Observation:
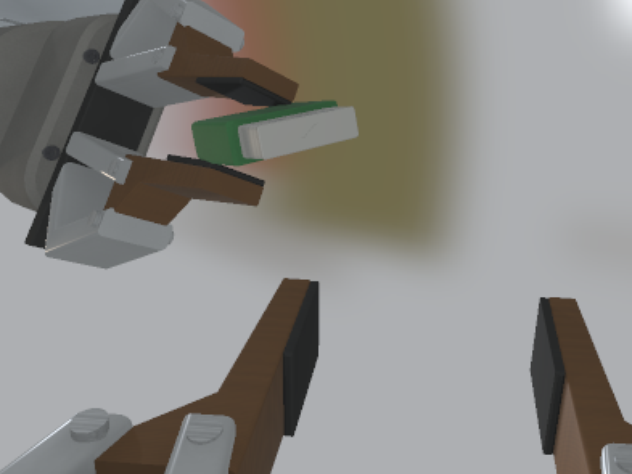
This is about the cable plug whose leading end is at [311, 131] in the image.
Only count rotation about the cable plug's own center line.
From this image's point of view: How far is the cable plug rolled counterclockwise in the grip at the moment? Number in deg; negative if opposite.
32
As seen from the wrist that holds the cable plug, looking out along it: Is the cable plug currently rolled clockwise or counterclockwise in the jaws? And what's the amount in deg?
32° clockwise
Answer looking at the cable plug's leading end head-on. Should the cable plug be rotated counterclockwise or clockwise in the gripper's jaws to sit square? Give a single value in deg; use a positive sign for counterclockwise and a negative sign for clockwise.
-32
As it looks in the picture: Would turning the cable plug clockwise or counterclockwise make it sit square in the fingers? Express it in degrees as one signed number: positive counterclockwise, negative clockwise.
-32
